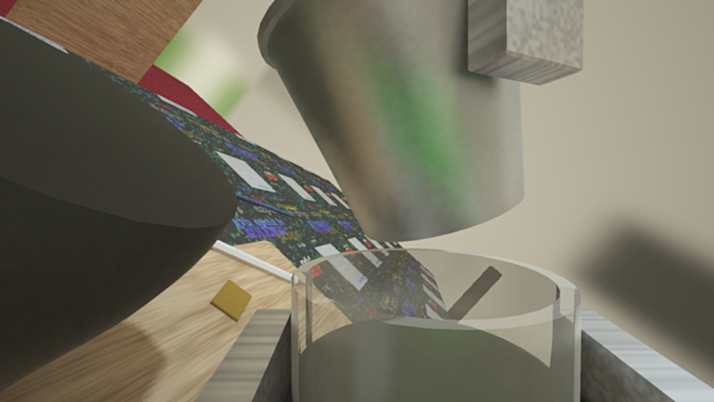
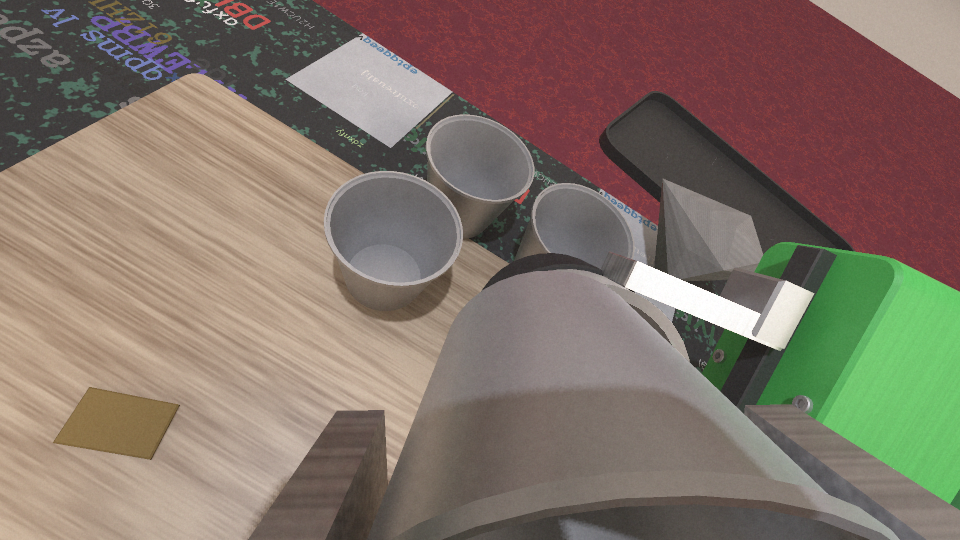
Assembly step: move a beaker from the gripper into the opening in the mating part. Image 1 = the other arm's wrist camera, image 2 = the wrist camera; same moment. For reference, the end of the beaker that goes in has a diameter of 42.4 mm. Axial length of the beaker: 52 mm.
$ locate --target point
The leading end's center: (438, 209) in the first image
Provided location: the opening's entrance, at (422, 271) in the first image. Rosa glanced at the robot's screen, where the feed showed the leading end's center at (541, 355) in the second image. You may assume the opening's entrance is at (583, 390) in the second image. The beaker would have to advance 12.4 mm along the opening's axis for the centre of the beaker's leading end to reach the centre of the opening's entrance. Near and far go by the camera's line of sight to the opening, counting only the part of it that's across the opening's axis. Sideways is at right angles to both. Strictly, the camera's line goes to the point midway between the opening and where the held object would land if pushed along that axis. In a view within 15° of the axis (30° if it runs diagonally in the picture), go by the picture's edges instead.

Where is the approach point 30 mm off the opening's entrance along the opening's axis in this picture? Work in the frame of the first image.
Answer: (423, 132)
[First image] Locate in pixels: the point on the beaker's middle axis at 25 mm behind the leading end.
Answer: (412, 120)
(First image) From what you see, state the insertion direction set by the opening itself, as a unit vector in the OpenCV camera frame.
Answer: [0.00, 1.00, 0.02]
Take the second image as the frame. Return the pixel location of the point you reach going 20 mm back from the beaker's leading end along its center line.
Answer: (557, 430)
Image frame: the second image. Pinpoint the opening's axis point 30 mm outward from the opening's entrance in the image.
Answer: (626, 463)
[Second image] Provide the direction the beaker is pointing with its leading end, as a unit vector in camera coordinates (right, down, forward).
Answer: [-0.02, -0.47, 0.88]
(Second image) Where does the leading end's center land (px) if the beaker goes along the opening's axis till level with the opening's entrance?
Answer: (533, 337)
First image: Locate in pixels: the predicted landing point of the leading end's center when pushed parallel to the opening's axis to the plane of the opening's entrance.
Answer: (438, 255)
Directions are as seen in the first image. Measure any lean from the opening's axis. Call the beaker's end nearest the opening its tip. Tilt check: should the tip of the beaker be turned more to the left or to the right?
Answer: left
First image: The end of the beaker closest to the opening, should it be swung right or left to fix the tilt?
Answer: It should be swung left.
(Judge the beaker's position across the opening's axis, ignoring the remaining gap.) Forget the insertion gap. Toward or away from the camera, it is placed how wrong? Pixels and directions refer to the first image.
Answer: Too far away from the camera
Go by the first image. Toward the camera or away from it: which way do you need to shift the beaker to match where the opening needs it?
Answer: Toward
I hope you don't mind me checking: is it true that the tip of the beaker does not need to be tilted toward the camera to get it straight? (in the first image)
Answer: No
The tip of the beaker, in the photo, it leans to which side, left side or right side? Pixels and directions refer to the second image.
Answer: right
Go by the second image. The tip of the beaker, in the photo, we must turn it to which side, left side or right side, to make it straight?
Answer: left
